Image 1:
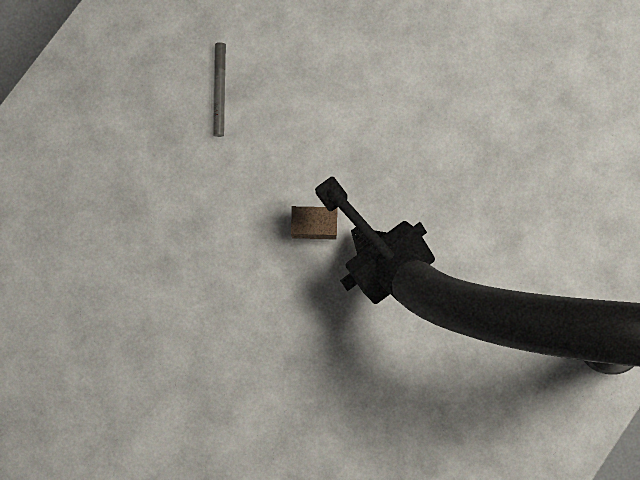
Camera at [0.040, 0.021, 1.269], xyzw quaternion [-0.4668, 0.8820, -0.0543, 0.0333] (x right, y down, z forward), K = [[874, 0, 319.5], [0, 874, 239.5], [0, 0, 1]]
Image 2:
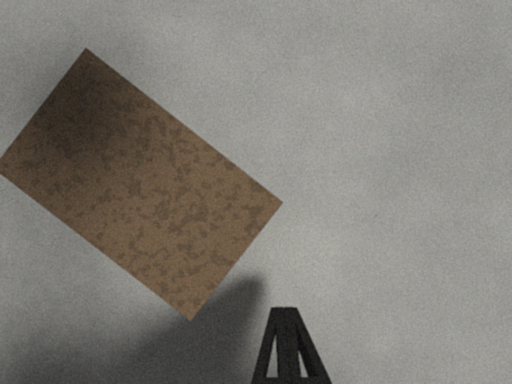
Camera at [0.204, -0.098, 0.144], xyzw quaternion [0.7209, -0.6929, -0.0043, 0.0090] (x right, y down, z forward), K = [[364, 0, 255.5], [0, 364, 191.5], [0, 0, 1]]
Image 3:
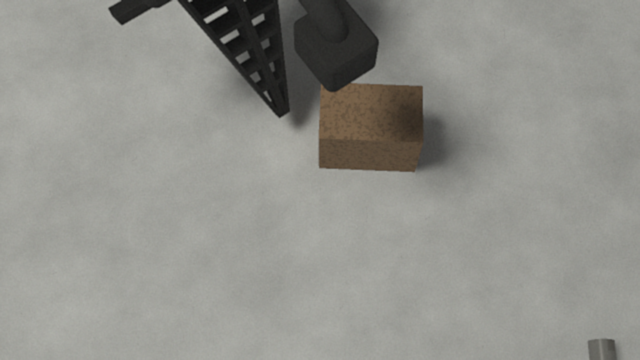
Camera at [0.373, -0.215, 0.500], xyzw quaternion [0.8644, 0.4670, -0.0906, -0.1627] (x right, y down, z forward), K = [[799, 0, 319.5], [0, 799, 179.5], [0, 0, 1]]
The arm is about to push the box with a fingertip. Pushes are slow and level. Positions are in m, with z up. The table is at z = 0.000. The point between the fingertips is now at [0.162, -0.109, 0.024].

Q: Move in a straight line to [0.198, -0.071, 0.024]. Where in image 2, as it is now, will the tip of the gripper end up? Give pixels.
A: [173, 198]

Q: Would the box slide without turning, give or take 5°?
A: Yes.

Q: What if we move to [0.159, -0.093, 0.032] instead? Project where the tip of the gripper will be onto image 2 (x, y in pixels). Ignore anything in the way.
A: [231, 329]

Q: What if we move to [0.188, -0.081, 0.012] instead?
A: [205, 225]

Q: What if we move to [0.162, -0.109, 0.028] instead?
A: [284, 316]
